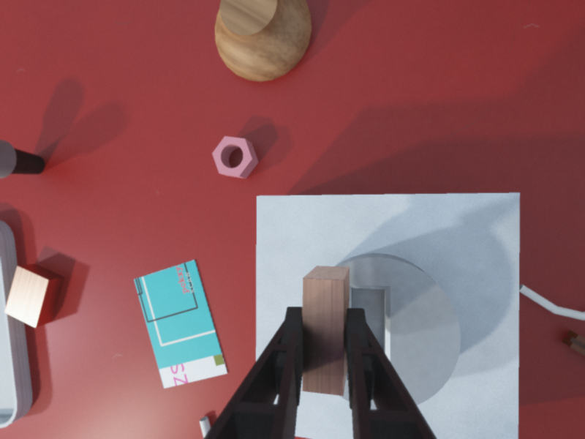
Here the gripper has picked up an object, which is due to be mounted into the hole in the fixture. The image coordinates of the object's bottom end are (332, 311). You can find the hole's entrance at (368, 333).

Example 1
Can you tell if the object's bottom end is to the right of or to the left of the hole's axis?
Left
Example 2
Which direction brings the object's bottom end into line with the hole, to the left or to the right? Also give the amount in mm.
17 mm right
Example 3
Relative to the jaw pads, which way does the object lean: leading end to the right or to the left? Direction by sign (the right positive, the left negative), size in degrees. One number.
6
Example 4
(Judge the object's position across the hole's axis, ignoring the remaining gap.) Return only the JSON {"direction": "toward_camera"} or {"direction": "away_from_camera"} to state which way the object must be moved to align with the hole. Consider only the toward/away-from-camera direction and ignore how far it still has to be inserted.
{"direction": "away_from_camera"}
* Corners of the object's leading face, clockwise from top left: (316, 265), (349, 266), (349, 357), (316, 354)
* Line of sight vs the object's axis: 17 degrees
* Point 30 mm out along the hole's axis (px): (367, 360)
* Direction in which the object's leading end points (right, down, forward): [0.21, 0.00, 0.98]
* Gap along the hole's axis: 11 mm
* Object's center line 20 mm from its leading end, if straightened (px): (327, 325)
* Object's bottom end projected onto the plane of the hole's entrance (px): (335, 304)
